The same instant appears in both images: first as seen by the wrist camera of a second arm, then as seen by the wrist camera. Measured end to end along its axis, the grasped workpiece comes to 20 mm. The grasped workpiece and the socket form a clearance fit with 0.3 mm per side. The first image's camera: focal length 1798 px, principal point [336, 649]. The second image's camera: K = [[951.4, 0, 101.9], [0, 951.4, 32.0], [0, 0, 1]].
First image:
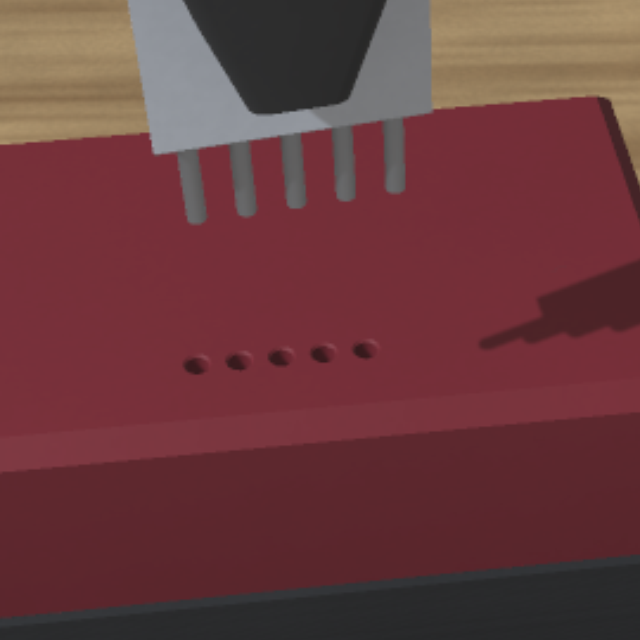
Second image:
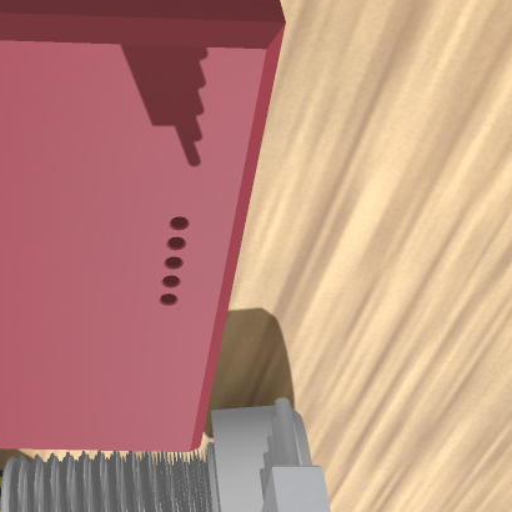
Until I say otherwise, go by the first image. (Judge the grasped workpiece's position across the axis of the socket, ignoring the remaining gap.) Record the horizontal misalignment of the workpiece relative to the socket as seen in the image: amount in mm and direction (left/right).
1.6 mm right
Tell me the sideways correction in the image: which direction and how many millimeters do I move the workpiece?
Left, 1.6 mm
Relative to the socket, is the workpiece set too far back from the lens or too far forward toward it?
Too far forward toward the lens, 8.5 mm.
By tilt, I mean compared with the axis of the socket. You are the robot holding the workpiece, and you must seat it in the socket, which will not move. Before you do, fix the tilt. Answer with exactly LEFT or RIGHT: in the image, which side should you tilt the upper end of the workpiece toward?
RIGHT
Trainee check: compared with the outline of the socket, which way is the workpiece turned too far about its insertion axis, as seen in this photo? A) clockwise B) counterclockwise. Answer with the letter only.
B
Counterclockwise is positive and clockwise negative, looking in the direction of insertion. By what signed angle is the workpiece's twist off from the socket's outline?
+3°
